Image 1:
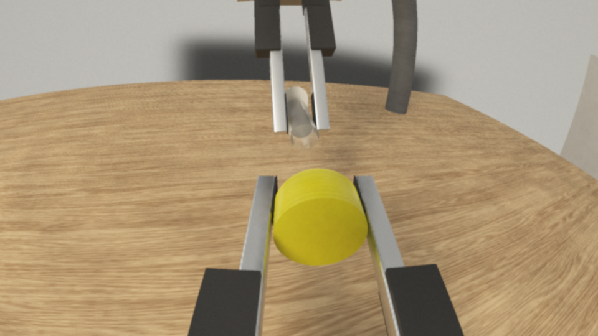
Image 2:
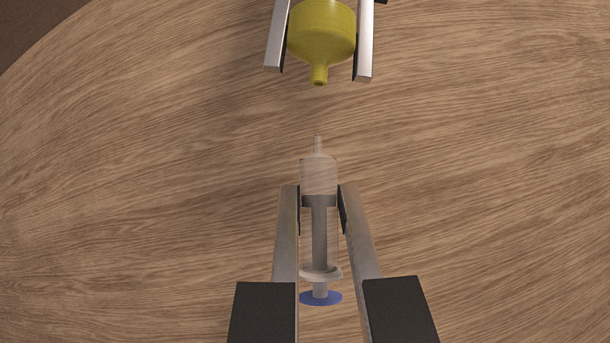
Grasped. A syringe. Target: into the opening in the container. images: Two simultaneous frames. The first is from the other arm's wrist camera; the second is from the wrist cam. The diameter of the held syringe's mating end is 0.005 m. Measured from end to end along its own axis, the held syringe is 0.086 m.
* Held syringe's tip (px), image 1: (307, 146)
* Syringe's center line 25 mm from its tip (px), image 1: (302, 130)
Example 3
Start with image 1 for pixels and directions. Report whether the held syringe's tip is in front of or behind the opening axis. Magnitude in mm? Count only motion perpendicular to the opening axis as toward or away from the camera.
3.8 mm in front
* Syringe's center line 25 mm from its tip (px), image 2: (318, 182)
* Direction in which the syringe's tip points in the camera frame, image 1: [0.12, 0.52, -0.85]
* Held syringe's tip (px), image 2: (317, 135)
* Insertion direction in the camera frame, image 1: [0.03, 0.52, -0.85]
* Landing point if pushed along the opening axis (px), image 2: (321, 81)
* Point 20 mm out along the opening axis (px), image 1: (310, 159)
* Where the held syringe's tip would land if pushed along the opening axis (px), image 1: (311, 171)
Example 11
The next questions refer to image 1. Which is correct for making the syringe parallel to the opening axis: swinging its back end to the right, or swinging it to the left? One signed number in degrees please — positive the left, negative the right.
-5
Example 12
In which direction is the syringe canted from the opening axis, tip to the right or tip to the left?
Right
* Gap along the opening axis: 30.5 mm
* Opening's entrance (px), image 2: (318, 84)
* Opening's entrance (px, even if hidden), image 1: (313, 177)
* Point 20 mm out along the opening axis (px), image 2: (316, 117)
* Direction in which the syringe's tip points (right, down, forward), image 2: [-0.02, -1.00, 0.10]
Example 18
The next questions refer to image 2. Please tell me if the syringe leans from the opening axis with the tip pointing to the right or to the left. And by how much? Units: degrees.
5° left
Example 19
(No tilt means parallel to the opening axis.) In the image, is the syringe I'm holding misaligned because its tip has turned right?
No
